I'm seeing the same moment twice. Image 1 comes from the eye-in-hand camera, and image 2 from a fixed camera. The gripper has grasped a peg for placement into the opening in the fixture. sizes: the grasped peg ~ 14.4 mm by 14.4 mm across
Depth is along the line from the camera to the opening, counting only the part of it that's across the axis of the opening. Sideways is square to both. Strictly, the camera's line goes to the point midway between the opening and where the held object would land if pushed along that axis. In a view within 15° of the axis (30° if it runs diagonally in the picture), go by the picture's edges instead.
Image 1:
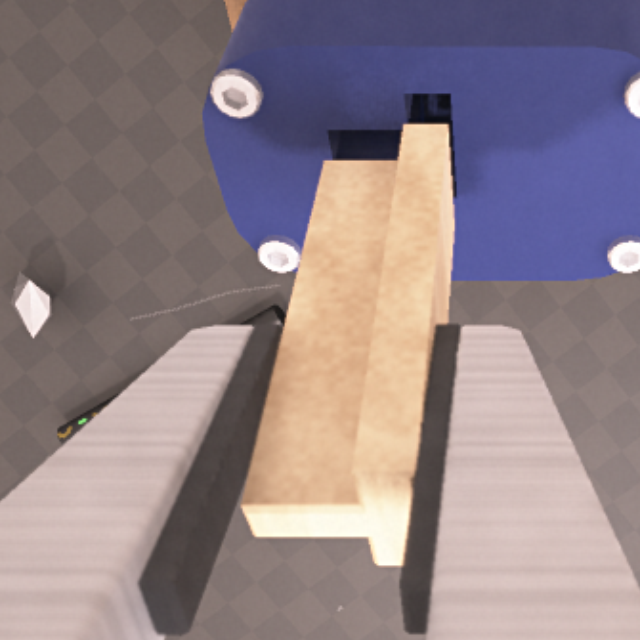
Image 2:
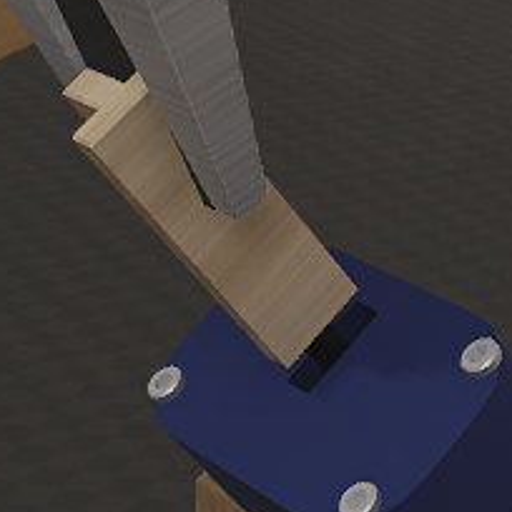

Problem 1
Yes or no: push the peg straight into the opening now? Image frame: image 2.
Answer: Yes. It's lined up and straight, so guide it straight in.
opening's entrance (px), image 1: (392, 148)
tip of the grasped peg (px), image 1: (389, 174)
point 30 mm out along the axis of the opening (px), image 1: (363, 329)
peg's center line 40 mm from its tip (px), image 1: (345, 457)
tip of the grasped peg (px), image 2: (295, 315)
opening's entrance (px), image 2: (313, 336)
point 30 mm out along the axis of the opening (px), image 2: (197, 201)
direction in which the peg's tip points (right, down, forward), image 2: [0.39, 0.69, 0.61]
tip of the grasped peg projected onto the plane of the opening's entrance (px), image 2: (313, 337)
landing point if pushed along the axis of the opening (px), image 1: (394, 148)
